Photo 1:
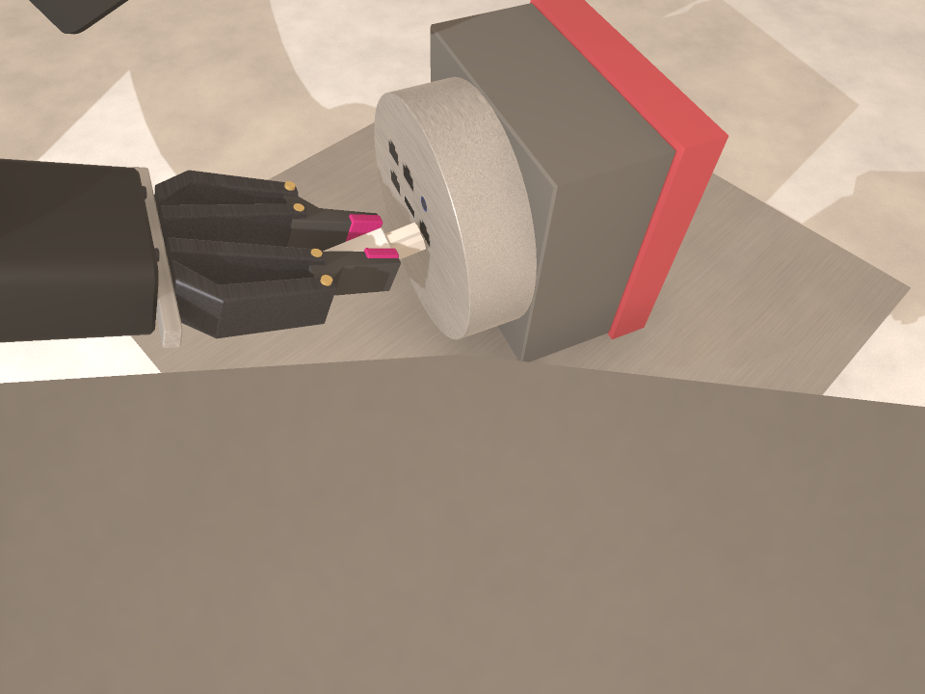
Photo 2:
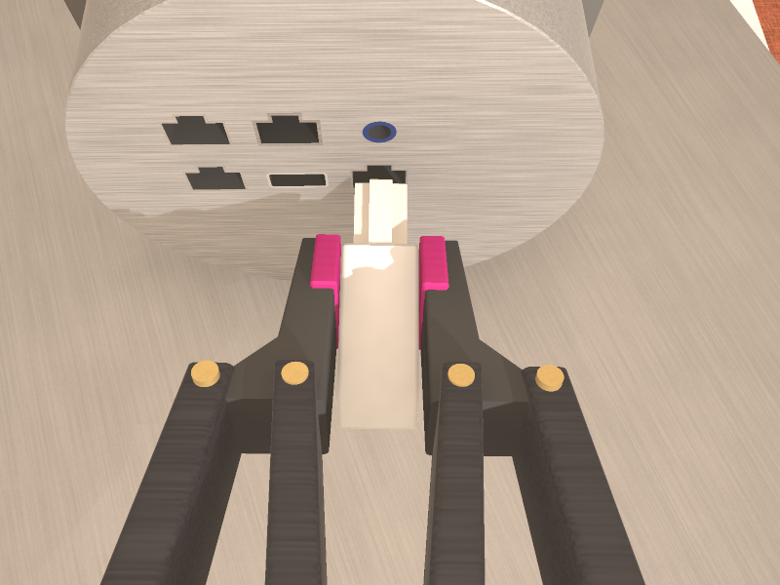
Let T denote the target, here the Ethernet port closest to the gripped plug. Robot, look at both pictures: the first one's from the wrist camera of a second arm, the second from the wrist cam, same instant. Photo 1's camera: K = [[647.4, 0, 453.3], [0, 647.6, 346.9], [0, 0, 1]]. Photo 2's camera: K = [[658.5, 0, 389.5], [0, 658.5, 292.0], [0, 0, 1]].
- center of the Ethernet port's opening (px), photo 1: [424, 232]
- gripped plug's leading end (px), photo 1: [420, 235]
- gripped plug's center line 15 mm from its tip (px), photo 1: [390, 247]
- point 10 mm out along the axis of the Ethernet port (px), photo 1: [404, 238]
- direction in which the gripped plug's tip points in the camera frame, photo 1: [0.92, -0.39, 0.09]
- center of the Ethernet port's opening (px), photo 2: [379, 179]
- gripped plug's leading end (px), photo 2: [381, 188]
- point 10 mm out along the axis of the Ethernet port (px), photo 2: [380, 217]
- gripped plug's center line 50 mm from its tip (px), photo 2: [377, 412]
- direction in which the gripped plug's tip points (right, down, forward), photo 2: [0.01, -0.97, 0.23]
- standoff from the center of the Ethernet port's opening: 2.0 mm
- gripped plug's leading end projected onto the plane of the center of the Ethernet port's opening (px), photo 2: [380, 180]
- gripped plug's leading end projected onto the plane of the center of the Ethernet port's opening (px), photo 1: [424, 234]
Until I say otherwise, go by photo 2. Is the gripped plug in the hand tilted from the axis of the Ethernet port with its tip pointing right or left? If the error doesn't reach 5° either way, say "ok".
ok
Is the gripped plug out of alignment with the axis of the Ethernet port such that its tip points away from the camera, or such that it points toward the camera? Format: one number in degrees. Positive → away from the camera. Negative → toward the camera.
-10
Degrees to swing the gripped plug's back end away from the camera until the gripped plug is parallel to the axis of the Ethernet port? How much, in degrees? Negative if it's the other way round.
-10
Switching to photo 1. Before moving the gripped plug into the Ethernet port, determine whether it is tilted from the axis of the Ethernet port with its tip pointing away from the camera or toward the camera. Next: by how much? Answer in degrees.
toward, 8°
